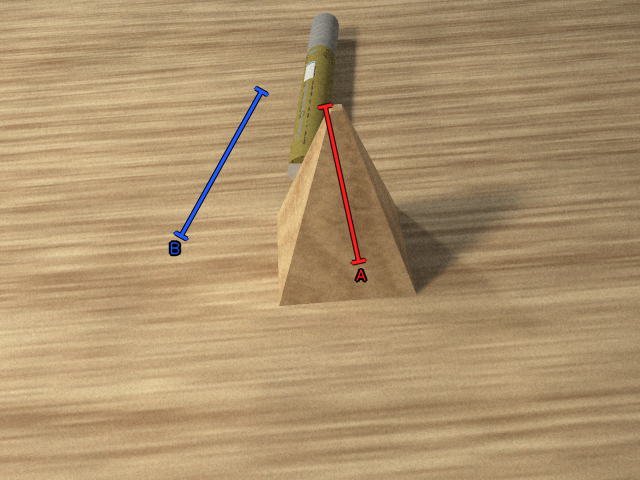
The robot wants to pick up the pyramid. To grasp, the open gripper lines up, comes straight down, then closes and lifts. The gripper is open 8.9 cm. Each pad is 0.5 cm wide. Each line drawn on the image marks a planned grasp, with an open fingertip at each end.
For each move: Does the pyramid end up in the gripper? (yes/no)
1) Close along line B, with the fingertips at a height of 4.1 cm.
no
